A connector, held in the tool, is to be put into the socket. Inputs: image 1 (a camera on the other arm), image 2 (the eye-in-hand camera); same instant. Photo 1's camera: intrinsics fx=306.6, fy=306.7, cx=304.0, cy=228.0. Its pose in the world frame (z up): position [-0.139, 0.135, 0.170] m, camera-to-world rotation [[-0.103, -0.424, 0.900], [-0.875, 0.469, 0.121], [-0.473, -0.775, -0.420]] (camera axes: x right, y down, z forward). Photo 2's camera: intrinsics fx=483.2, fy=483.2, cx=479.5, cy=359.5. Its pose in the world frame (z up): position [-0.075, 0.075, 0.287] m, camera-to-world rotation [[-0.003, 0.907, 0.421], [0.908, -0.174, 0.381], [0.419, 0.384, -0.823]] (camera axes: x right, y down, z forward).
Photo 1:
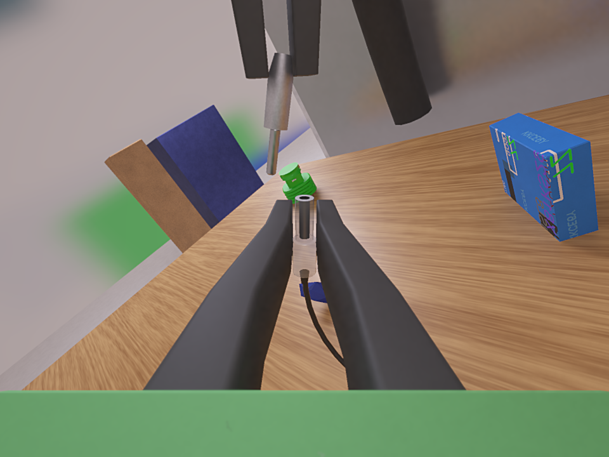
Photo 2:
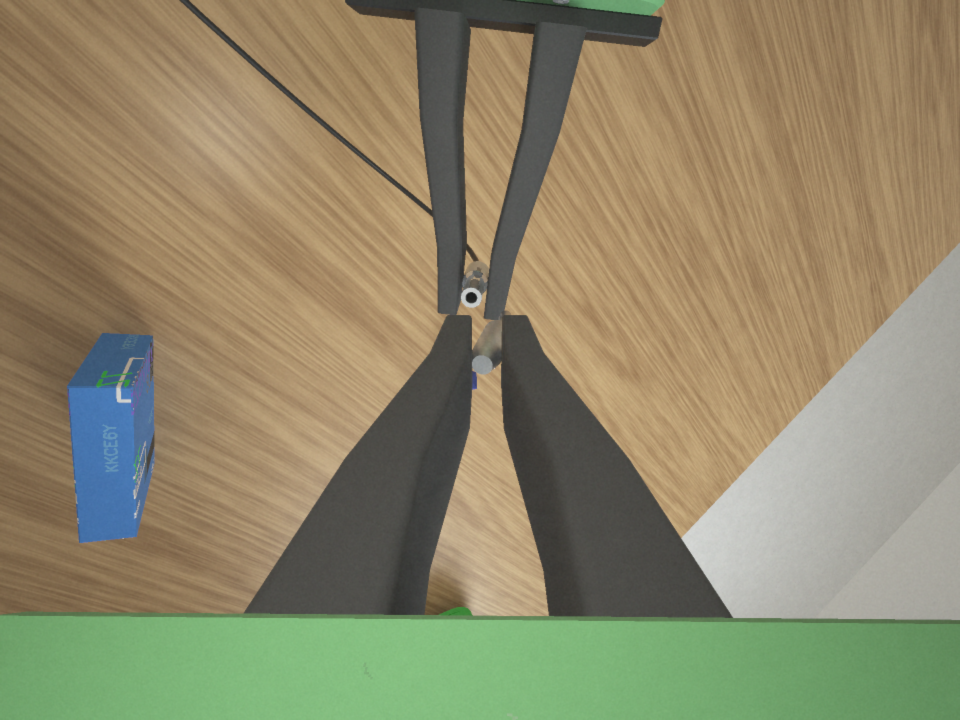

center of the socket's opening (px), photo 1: [304, 197]
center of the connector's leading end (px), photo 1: [270, 174]
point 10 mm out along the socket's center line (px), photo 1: [304, 174]
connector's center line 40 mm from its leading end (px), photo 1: [282, 63]
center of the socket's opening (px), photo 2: [471, 297]
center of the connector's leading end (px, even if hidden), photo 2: [506, 315]
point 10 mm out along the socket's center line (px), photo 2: [469, 306]
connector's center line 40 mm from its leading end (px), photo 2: [484, 361]
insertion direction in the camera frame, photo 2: [0.06, -0.42, 0.91]
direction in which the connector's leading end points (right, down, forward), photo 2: [0.21, -0.41, 0.89]
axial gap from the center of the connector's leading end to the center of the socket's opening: 9.4 mm
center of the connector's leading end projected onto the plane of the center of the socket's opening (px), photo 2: [506, 306]
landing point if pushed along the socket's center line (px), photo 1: [272, 196]
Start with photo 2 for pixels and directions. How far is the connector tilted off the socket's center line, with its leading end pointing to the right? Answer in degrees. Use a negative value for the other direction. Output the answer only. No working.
8
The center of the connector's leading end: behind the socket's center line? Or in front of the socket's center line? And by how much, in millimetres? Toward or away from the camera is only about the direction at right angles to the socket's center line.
behind, 1.4 mm
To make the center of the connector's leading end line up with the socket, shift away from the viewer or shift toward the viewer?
toward
